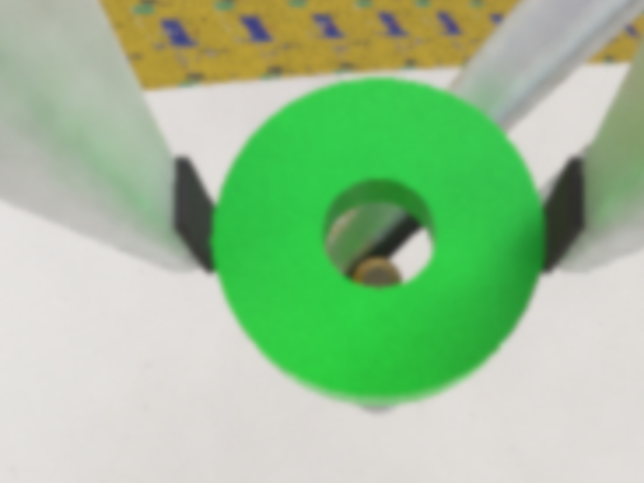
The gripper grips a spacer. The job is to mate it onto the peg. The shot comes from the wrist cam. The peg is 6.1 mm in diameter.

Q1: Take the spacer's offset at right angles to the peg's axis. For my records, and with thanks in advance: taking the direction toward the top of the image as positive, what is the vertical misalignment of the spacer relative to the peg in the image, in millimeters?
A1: +2.9 mm

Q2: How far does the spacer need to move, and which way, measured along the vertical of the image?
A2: 2.9 mm toward the bottom
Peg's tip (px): (377, 281)
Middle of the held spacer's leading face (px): (378, 253)
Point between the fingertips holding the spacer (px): (378, 241)
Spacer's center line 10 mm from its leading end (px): (378, 234)
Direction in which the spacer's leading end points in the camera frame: [-0.02, -0.03, 1.00]
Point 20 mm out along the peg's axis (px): (377, 245)
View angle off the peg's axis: 10.8°

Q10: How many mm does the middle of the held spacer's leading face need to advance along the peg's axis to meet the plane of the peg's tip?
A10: Unclear from nearly end-on: roughly 0 to 14 mm. A look from the side would help.
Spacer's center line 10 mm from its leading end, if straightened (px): (378, 234)
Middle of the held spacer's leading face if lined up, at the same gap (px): (377, 277)
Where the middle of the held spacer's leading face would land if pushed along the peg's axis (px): (378, 257)
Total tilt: 0.2°
